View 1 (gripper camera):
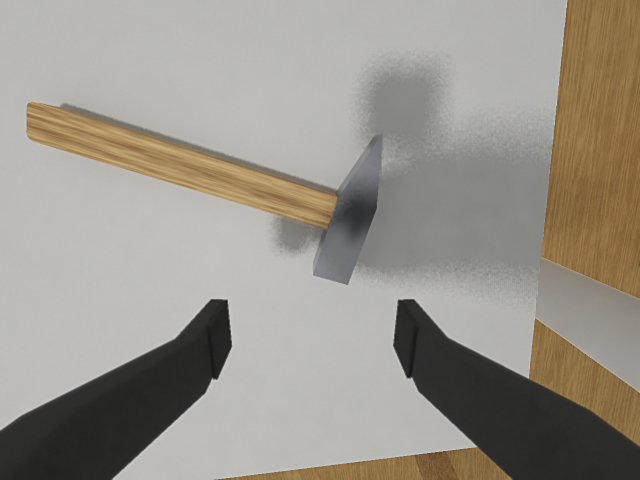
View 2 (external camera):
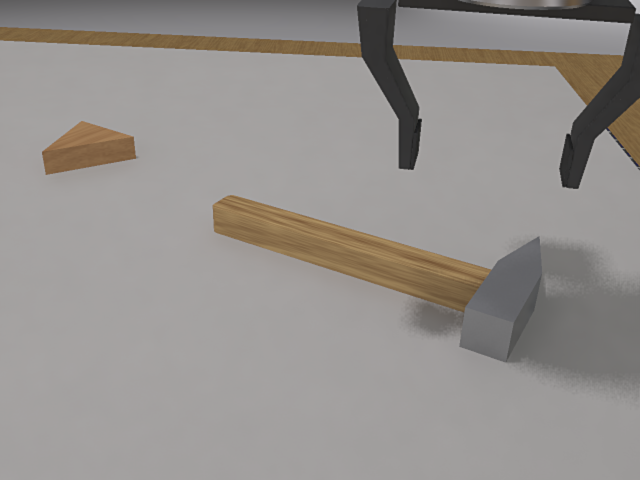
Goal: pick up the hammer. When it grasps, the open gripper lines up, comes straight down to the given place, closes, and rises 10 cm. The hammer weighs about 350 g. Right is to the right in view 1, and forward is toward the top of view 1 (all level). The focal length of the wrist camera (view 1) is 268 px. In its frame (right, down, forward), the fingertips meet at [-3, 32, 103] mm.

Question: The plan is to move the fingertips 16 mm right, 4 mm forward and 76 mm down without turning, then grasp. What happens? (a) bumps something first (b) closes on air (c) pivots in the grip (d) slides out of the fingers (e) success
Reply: e

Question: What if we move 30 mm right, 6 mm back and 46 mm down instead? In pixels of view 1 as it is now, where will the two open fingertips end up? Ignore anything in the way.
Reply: [311, 282] and [423, 283]

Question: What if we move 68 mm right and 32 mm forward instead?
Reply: [417, 241] and [592, 242]
